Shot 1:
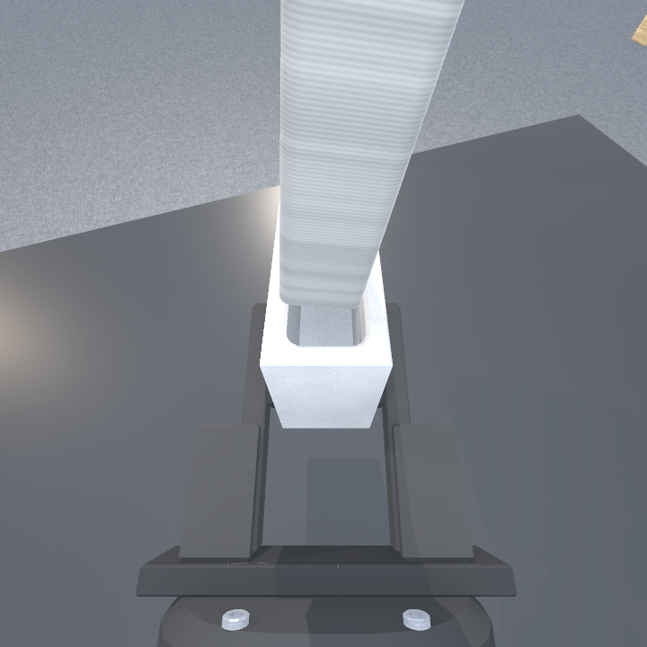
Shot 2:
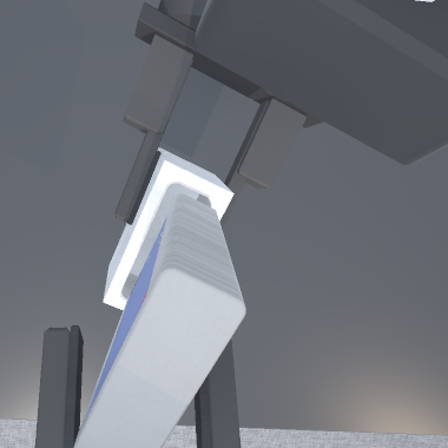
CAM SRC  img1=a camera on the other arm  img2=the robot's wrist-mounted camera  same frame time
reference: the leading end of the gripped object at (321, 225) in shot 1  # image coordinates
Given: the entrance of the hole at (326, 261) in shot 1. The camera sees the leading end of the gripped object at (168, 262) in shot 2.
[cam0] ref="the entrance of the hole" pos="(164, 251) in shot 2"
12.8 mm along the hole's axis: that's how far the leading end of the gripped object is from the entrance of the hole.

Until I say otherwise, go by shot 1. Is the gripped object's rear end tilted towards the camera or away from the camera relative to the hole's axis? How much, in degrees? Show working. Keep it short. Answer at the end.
If it were straight, the gripped object would be seen about 49° from end-on
It's seen about 49° from end-on
Its rear end leans 49 - 49 = 0°
Answer: 0°
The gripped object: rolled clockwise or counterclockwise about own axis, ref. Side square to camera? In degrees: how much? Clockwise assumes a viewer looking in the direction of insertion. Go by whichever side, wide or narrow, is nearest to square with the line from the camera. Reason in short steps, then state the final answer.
Across its tip, its midline runs from (288, 222) to (353, 228)
Square to the camera, that would run from (289, 220) to (353, 230)
So it's rolled about 5° counterclockwise
Answer: Counterclockwise, 5°
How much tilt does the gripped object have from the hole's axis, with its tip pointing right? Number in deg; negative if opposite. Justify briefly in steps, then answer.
Tip at (321, 225)
30 mm back along its center line: (340, 88)
If it were straight, that would be at (319, 86)
The difference has a component of 20.9 px right
At about 5.86 px/mm, that's 20.9 / 5.86 = 3.6 mm
Its rear end leans asin(3.6 / 30) = 7° that way, so its tip points left
Answer: -7
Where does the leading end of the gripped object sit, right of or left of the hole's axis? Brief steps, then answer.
Tip at (321, 225), hole at (326, 261)
Gap along the axis ≈ 12.8 mm
Pushed straight in, it lands at (322, 261)
Its miss has a component of 4.0 px left
Scale that way ≈ 3.62 px/mm
Offset = 4.0 / 3.62 = 1.1 mm
Answer: Left
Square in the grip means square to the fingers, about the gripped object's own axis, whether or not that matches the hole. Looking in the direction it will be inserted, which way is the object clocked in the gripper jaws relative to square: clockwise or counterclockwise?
Clockwise
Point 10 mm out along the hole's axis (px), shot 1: (326, 233)
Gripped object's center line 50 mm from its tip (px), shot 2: (161, 308)
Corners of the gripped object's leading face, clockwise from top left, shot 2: (179, 193), (217, 212), (160, 322), (125, 306)
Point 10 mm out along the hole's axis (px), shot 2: (165, 259)
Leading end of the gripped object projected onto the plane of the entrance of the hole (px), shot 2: (166, 252)
